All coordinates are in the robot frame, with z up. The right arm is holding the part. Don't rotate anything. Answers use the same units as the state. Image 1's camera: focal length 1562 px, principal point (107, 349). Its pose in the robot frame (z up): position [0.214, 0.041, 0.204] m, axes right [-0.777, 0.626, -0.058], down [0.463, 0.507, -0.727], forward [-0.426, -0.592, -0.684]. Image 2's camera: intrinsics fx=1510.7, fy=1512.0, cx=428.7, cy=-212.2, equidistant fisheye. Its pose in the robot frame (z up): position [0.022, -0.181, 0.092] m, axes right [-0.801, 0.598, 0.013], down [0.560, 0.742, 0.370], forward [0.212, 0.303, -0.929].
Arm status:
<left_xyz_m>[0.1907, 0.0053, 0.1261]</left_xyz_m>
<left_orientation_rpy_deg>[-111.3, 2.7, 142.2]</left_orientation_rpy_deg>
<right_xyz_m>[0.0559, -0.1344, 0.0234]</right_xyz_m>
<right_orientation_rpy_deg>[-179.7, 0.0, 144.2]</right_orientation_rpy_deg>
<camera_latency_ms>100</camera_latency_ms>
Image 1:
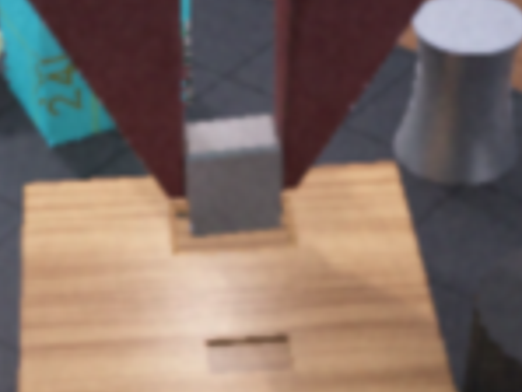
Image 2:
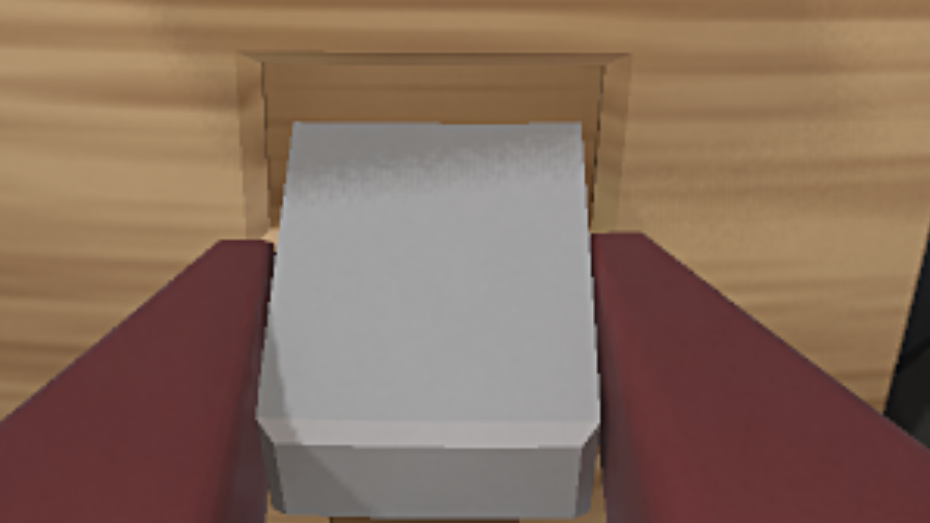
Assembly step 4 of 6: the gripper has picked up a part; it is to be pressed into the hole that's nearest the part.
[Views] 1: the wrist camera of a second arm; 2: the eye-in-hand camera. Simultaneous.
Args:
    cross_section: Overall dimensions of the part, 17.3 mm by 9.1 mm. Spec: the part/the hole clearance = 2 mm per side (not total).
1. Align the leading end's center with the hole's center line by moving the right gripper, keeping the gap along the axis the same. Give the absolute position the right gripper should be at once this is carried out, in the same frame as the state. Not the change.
[0.0565, -0.1342, 0.0234]
